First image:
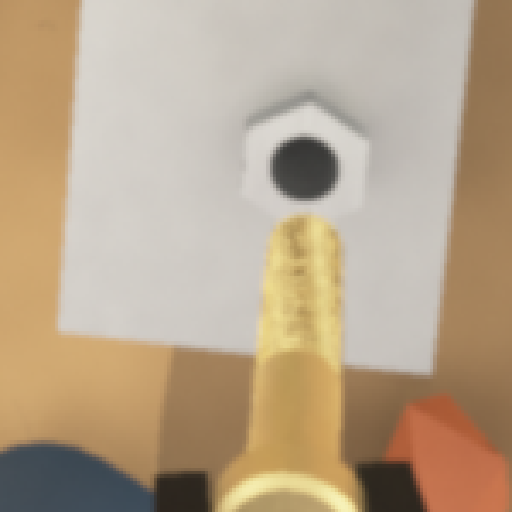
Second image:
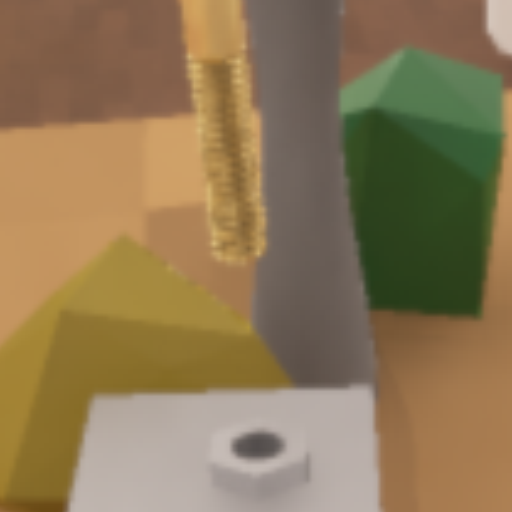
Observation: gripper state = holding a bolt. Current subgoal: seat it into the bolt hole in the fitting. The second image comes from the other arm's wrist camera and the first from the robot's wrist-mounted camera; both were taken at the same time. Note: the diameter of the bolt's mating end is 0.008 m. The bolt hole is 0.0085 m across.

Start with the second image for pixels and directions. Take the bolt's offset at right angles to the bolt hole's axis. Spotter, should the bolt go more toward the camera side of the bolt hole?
Yes
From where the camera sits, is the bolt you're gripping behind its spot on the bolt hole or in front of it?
Behind
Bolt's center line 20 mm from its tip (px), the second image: (224,116)
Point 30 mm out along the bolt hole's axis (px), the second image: (245,265)
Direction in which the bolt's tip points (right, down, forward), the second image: [0.07, 0.79, 0.61]
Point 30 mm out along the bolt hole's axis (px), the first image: (309,279)
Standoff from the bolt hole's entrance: 3.04 cm
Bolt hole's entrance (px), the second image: (258,445)
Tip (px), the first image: (305,246)
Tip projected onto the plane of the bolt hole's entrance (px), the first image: (300,137)
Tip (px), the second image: (240,251)
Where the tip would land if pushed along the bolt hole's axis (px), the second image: (253,432)
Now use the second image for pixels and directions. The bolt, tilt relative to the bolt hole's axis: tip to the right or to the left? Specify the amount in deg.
2 deg right
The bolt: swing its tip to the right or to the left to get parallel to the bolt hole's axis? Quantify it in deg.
2 deg left
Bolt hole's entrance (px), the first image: (304,168)
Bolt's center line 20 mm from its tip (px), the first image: (300,337)
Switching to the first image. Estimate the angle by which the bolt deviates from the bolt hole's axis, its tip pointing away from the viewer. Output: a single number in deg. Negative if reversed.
0
